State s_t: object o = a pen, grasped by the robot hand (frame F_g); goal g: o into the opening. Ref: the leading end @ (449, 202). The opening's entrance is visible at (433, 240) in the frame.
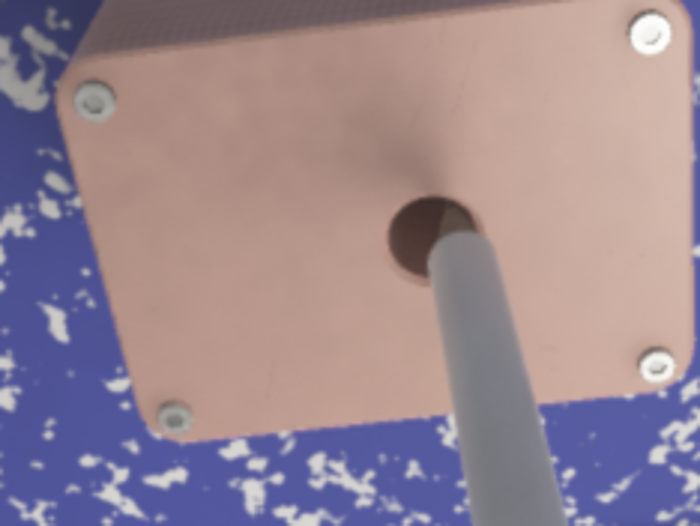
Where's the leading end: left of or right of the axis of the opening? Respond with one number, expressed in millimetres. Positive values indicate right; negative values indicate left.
2.7
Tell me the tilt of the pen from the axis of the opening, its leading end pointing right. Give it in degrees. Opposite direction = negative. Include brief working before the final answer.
Leading end at (449, 202)
50 mm back along its center line: (497, 420)
If it were straight, that would be at (472, 413)
The difference has a component of 23.8 px right
At about 9.97 px/mm, that's 23.8 / 9.97 = 2.4 mm
Its tail end leans asin(2.4 / 50) = 3° that way, so its leading end points left
Answer: -3
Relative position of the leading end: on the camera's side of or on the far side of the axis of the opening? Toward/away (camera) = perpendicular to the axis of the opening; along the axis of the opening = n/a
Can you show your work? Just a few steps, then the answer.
Leading end at (449, 202), opening at (433, 240)
Gap along the axis ≈ 1.5 mm
Pushed straight in, it lands at (449, 197)
Its miss has a component of 41.0 px towards the camera
Scale that way ≈ 6.8 px/mm
Offset = 41.0 / 6.8 = 6.0 mm
Answer: Camera's side
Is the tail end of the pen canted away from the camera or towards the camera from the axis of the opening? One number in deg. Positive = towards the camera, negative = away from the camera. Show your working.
If it were straight, the pen would be seen about 25° from end-on
It's seen about 27° from end-on
Its tail end leans 27 - 25 = 2° away from the camera, so its leading end points towards the camera
Answer: -2
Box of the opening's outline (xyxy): [387, 198, 478, 281]
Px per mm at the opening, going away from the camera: 6.7
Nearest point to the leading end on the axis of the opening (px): (433, 245)
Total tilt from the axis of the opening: 3°
